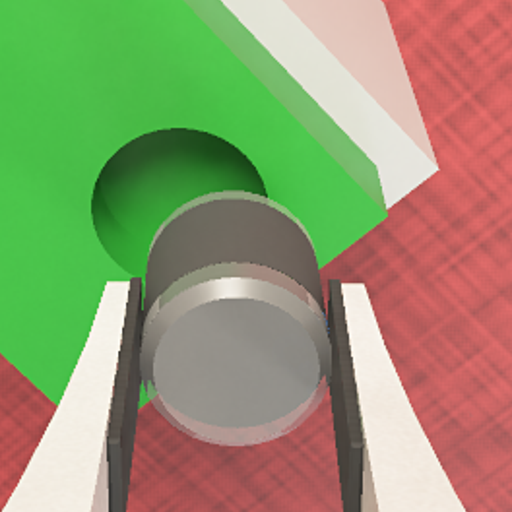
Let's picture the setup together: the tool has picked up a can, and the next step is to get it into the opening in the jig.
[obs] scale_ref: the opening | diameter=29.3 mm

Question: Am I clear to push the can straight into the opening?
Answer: No. Shift the can 0.88 cm left and 0.61 cm toward the camera. Then slide it straight in.
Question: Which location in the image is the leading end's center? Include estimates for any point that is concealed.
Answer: (231, 262)
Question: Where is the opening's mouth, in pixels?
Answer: (179, 210)
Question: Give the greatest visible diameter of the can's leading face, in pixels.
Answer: 144 px
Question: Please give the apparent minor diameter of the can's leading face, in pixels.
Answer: 128 px
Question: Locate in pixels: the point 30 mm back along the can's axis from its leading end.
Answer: (235, 359)
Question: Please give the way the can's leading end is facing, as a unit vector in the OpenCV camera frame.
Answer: [0.03, -0.34, 0.94]
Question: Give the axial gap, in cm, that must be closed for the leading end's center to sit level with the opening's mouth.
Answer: 0.60 cm
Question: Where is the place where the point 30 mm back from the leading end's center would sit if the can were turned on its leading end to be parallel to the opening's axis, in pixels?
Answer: (230, 361)
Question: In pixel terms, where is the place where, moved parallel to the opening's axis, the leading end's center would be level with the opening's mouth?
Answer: (231, 245)
